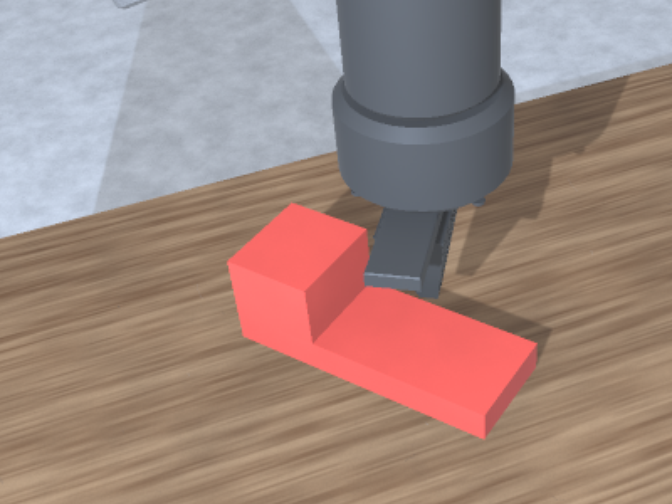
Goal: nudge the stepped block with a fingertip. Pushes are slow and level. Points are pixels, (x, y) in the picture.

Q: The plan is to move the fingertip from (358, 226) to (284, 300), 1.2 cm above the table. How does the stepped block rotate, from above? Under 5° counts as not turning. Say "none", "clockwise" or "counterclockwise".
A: counterclockwise
